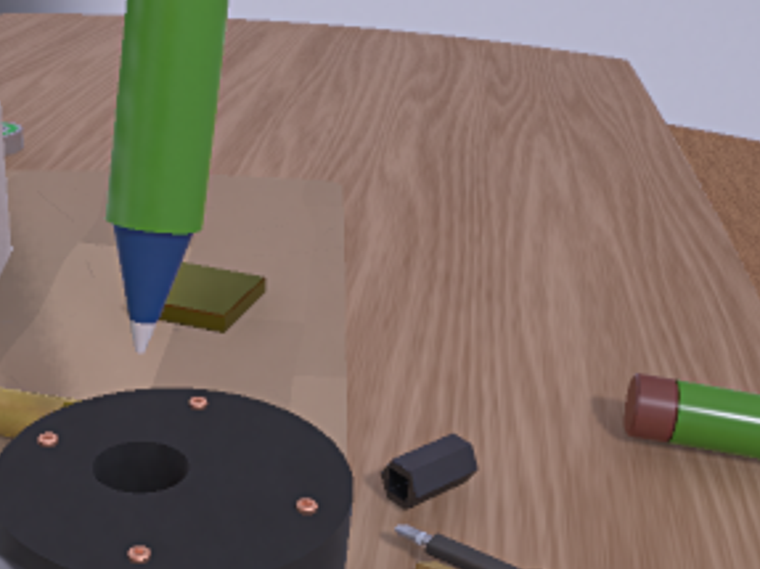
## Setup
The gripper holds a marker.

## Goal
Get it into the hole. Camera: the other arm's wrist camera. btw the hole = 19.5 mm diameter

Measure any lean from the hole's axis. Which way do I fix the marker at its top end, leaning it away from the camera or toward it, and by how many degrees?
Toward the camera, 9.6°
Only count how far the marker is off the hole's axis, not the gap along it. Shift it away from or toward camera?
Toward
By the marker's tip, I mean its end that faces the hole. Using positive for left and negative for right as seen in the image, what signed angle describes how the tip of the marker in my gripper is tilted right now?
7.2°
